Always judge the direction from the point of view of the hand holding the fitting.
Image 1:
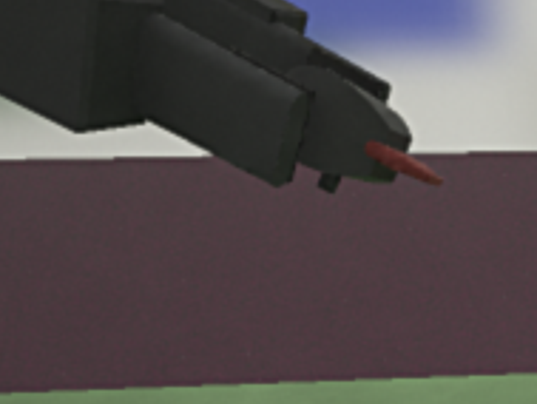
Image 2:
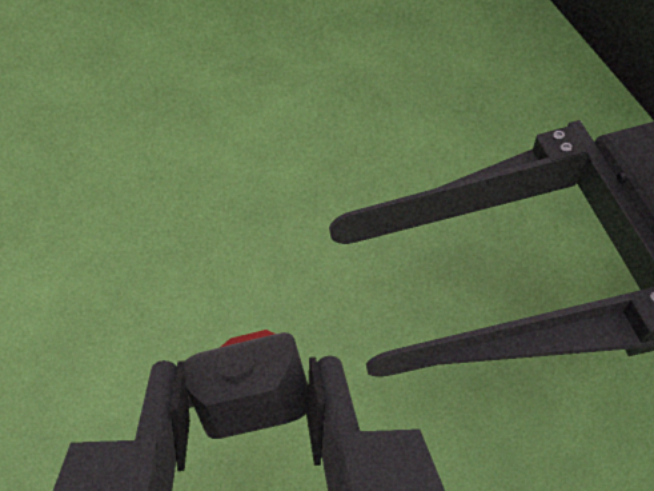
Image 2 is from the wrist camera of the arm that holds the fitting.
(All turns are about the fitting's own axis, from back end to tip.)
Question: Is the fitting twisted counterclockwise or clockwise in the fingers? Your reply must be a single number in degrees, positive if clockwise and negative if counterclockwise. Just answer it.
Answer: -15
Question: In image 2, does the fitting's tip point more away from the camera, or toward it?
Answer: away
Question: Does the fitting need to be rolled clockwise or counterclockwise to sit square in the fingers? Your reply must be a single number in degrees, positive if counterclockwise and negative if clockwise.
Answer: -15
